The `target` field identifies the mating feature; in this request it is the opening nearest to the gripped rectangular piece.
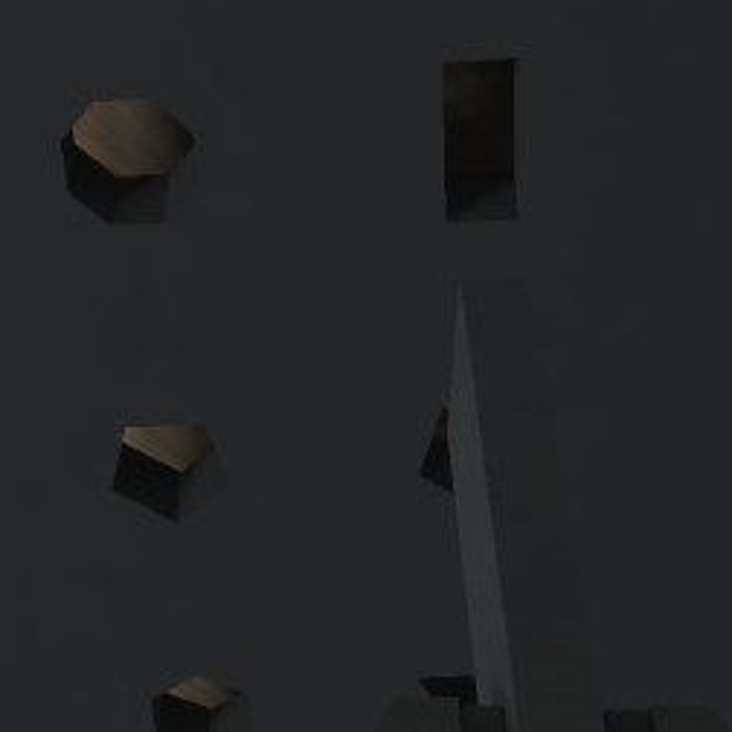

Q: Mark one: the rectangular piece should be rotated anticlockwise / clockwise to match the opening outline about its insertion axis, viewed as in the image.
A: anticlockwise

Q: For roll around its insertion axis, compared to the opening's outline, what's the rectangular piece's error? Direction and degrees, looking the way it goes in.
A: Clockwise 5°

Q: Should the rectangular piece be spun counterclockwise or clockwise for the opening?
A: Counterclockwise

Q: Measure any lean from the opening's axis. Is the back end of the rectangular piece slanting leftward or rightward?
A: It slants rightward.

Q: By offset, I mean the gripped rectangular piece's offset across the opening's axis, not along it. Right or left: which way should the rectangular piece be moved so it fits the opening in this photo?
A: right

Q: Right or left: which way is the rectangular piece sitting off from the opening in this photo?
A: left
